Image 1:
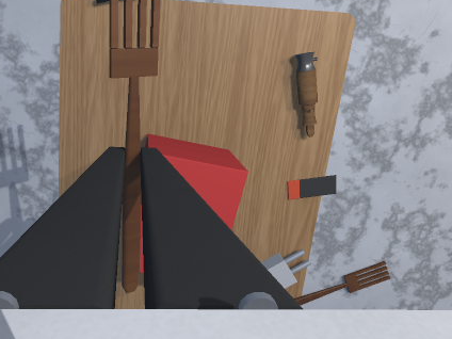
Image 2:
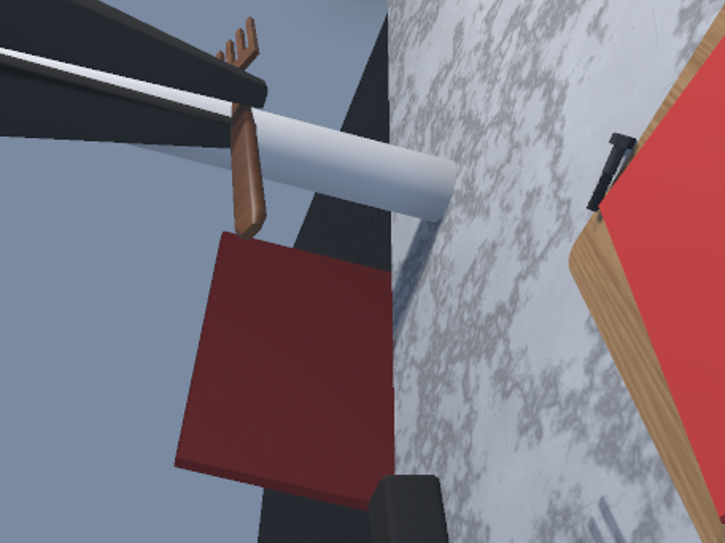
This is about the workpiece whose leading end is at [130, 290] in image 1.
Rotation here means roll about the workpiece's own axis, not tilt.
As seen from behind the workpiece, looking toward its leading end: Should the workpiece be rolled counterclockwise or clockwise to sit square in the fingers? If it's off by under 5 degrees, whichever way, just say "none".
clockwise
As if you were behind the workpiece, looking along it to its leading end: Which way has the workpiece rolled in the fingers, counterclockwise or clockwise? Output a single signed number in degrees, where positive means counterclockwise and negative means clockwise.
+26
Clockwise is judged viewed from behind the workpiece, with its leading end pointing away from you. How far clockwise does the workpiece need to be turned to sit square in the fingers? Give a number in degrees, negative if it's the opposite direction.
+26
